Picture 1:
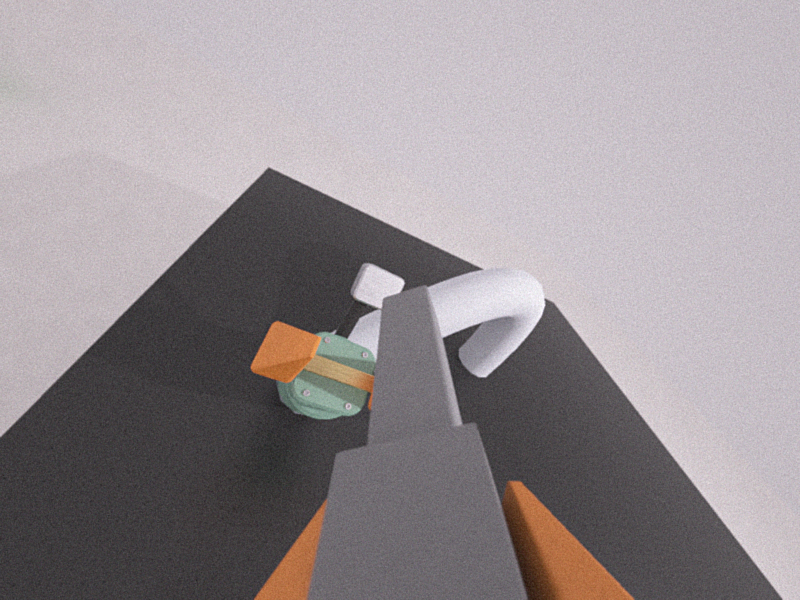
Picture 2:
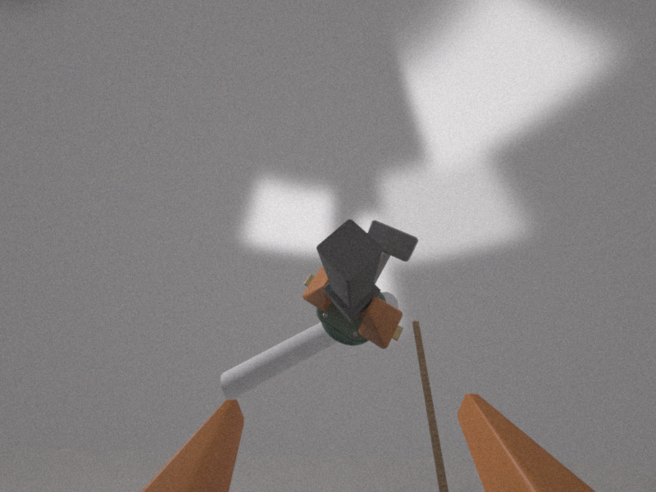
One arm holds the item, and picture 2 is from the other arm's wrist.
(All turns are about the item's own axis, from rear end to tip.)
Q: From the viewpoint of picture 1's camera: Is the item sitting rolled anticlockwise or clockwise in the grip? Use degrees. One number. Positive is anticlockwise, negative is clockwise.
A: 17

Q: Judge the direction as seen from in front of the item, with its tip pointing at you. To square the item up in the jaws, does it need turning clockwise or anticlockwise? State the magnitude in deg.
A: anticlockwise, 17°

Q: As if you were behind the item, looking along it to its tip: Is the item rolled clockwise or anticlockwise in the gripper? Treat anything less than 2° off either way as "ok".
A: anticlockwise

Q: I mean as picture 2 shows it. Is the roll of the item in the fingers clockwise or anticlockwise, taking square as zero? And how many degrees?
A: clockwise, 17°
